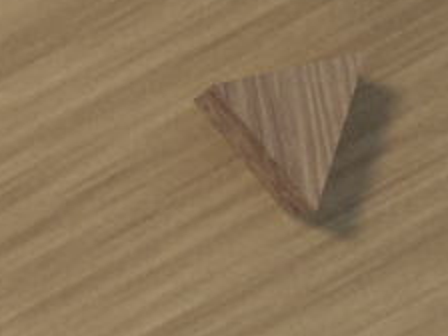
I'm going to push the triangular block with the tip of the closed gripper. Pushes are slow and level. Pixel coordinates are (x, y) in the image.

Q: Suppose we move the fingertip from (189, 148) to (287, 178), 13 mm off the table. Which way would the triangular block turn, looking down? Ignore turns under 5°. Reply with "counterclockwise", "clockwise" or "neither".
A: counterclockwise
